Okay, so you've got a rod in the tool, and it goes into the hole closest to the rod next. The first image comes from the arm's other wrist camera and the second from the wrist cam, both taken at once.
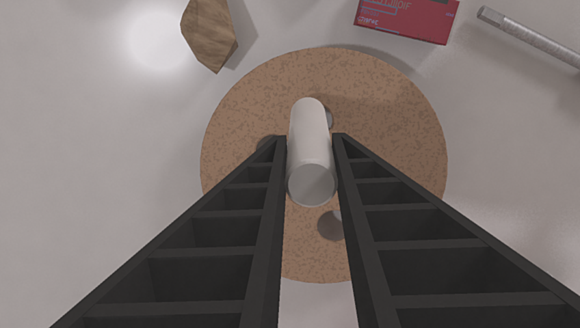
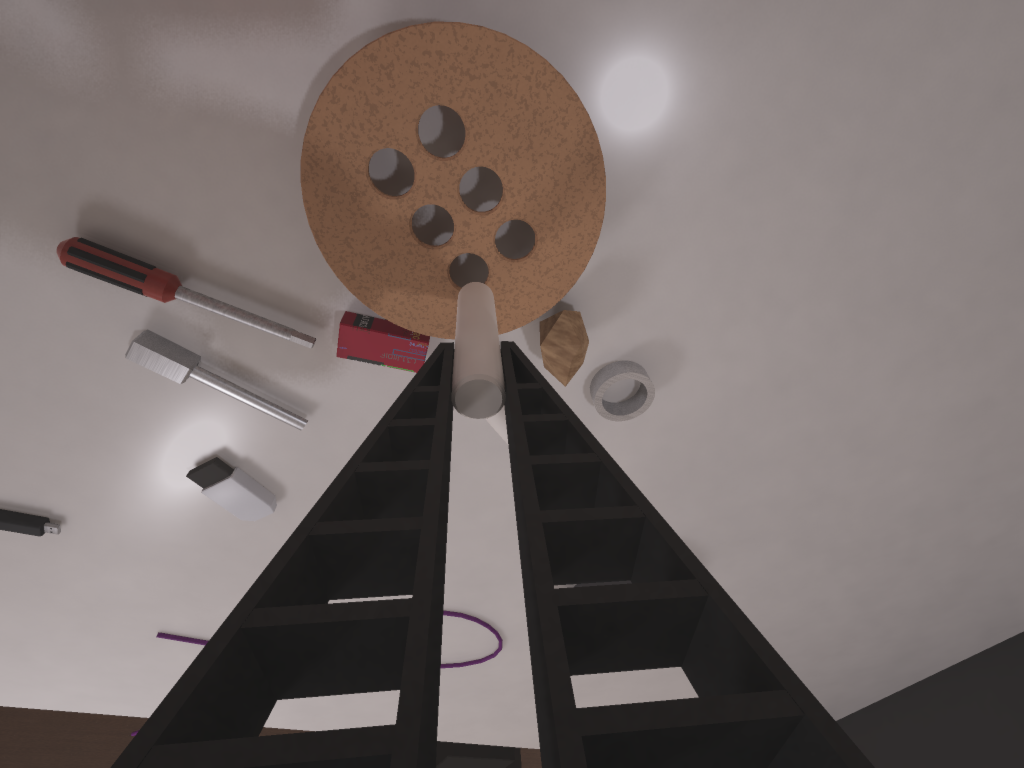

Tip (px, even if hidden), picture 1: [307, 113]
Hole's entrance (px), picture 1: [313, 121]
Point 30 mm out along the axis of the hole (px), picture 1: [315, 138]
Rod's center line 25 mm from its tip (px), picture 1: [308, 132]
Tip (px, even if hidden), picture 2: [475, 298]
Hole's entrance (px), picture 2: [469, 273]
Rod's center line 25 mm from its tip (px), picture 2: [476, 325]
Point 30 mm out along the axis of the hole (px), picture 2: [469, 307]
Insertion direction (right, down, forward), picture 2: [-0.08, -0.58, 0.81]
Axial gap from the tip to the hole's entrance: 11 mm
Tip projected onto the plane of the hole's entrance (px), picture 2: [475, 286]
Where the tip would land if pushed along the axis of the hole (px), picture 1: [307, 108]
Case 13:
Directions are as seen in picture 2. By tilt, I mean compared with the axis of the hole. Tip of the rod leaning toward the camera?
No
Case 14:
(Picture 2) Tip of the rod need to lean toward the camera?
Yes
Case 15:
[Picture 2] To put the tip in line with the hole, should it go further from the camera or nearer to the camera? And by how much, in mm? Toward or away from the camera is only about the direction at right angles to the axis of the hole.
6 mm nearer
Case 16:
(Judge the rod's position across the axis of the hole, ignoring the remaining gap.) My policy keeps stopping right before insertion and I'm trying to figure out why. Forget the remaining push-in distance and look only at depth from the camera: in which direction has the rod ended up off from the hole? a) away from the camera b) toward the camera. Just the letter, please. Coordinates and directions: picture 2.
a
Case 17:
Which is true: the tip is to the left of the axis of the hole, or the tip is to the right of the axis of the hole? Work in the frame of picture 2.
Right
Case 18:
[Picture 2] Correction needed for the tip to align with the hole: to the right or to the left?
Left
